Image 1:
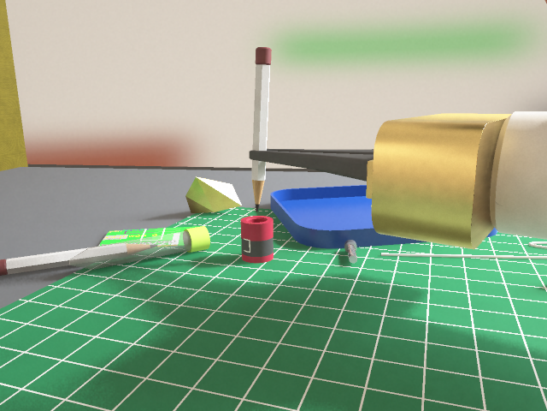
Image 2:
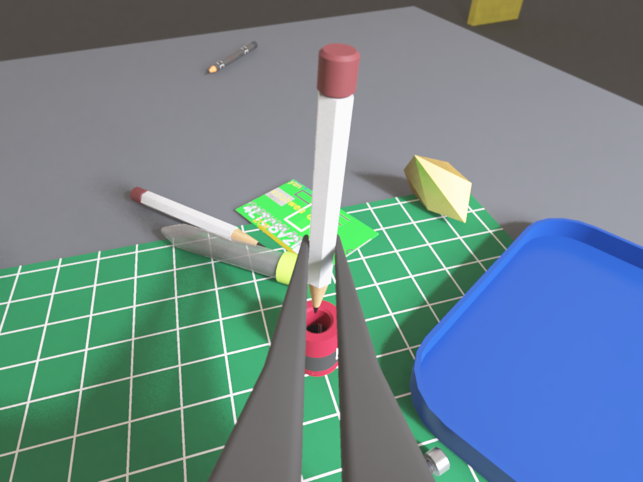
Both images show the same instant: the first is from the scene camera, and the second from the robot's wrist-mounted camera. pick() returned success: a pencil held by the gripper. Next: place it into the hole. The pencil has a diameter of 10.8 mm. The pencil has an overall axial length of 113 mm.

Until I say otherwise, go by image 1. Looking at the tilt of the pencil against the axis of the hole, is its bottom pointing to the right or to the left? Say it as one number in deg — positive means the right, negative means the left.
-4
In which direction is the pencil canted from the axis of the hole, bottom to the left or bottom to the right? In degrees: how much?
Left, 4 degrees
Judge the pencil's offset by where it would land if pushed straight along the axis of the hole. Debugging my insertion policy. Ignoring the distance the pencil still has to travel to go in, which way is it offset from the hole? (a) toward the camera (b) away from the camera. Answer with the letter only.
a
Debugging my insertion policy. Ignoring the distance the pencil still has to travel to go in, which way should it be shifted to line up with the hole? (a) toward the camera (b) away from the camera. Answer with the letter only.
b
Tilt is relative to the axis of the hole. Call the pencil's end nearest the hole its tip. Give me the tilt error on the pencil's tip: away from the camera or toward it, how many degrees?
Toward the camera, 2°
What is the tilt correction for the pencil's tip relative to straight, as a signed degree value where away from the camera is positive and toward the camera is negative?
+2°
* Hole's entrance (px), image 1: (256, 219)
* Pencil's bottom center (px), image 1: (257, 211)
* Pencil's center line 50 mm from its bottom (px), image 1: (259, 142)
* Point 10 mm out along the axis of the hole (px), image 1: (256, 206)
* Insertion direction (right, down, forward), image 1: [0.01, 0.97, 0.23]
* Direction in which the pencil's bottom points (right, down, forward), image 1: [-0.05, 0.98, 0.19]
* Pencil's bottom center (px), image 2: (315, 312)
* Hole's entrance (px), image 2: (316, 319)
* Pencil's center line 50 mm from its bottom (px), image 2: (323, 229)
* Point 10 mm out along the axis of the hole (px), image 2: (316, 305)
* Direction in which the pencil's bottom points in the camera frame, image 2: [-0.07, 0.72, 0.70]
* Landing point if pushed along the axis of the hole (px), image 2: (315, 321)
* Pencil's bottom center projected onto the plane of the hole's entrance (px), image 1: (257, 220)
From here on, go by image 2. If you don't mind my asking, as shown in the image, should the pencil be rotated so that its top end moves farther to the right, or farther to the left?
Its top end should move 4° farther to the left.
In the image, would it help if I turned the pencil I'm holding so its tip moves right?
Yes
